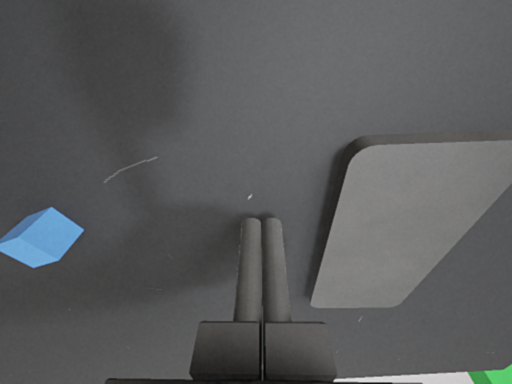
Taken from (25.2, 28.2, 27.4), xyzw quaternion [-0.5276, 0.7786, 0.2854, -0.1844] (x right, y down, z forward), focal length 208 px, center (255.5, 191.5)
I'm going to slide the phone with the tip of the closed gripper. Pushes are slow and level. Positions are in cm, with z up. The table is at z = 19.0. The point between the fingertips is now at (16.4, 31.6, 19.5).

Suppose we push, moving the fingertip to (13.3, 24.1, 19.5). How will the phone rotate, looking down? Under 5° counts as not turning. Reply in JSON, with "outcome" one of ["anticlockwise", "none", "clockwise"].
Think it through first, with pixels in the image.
The push goes from (261, 228) to (401, 231).
In the image, it goes mostly right.
The center of mass is at (379, 250).
The push's line passes above the center of mass.
Pushing right, above the center of mass, turns it clockwise.
Answer: {"outcome": "clockwise"}

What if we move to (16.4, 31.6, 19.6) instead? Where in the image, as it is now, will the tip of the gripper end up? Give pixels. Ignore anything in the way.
(261, 230)

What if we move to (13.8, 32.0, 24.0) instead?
(272, 334)

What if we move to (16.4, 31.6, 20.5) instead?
(261, 243)
